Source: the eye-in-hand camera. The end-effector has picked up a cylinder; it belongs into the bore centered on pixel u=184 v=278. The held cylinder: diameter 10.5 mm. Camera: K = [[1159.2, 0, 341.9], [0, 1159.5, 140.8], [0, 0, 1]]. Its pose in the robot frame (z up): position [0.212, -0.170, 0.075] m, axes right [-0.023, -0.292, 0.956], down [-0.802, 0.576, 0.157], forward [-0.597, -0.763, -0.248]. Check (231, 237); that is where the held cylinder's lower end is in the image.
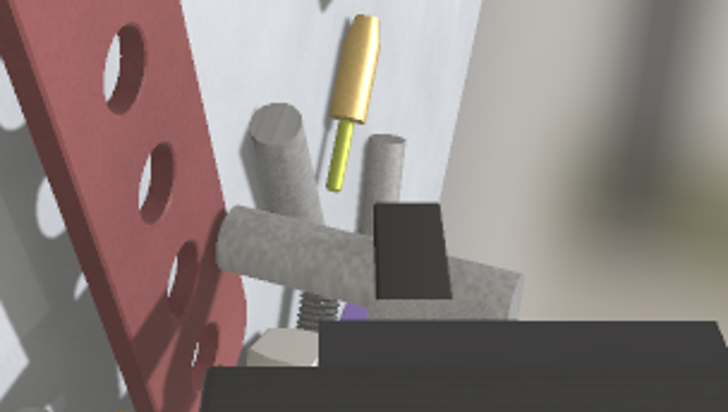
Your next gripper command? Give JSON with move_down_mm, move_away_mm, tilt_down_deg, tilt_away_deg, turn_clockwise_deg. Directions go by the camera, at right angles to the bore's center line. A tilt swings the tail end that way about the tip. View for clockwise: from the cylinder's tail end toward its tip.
{"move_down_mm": 7.4, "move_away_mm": -11.7, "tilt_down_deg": -3, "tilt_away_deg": 3, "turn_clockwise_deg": 0}

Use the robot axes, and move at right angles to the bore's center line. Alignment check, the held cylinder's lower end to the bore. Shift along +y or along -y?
+y

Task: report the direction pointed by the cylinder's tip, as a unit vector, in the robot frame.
[0.00, -0.08, -1.00]

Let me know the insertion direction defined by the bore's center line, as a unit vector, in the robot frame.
[0.00, 0.00, -1.00]

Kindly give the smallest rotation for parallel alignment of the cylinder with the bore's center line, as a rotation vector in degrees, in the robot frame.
[4, 0, 0]
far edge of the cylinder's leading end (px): (243, 240)
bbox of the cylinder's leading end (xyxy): [216, 205, 245, 270]
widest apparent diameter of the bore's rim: 76 px
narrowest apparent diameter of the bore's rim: 27 px
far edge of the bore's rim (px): (197, 280)
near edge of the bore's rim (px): (170, 276)
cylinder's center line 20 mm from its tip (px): (350, 267)
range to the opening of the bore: 17.3 cm
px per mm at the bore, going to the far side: 2.4
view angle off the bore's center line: 69.3°
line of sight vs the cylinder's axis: 67.9°
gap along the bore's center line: 1.8 mm
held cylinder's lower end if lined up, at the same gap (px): (196, 280)
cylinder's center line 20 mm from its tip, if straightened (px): (353, 260)
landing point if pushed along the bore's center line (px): (220, 235)
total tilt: 4.5°
